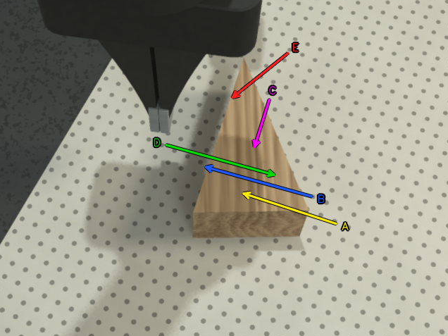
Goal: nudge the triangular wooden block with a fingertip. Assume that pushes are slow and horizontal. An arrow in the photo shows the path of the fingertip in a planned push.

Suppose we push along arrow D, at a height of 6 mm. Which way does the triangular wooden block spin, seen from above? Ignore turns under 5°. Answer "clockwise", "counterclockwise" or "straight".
clockwise
